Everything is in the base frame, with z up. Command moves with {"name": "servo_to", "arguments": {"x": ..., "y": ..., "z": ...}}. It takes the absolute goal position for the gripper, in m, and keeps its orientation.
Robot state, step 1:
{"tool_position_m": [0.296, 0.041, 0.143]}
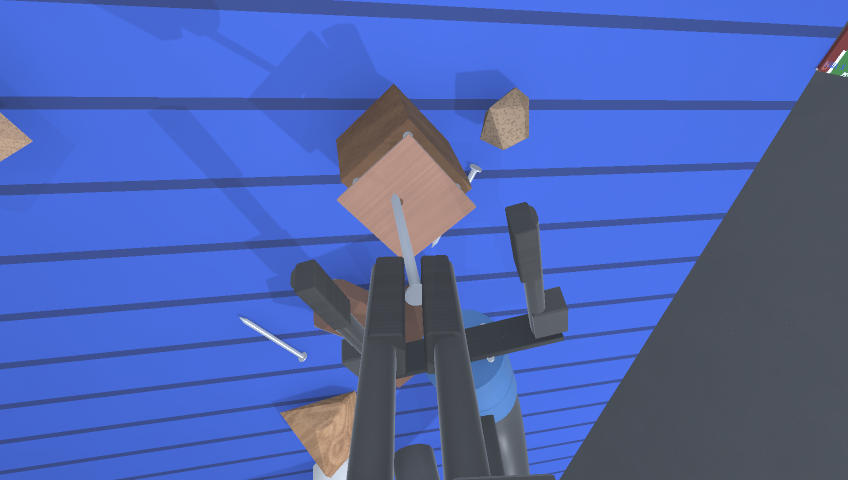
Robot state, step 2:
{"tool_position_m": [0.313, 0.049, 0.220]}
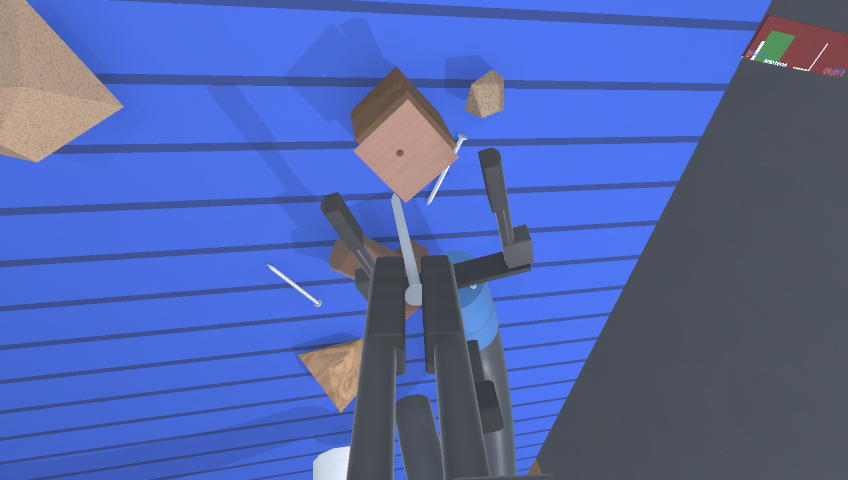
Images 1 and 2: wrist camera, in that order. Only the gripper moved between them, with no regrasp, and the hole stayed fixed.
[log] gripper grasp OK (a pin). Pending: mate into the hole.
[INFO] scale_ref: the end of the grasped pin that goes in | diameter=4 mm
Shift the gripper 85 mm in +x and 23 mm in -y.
{"name": "servo_to", "arguments": {"x": 0.398, "y": 0.026, "z": 0.220}}
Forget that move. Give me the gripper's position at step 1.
[0.296, 0.041, 0.143]
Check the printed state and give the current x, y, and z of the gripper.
[0.313, 0.049, 0.220]
